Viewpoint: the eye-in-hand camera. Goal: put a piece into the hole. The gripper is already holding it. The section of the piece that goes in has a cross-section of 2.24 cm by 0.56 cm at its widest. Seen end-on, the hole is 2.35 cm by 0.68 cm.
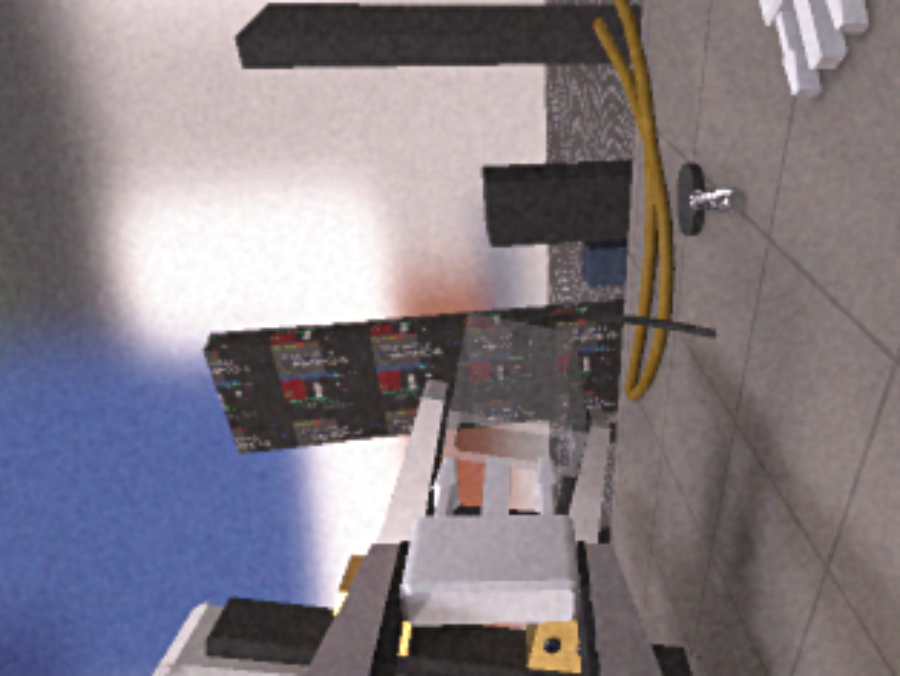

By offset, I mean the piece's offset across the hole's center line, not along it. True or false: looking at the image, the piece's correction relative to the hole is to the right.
True
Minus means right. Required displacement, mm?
-3.1 mm
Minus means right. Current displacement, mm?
3.1 mm
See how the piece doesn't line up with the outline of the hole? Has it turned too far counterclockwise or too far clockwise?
counterclockwise
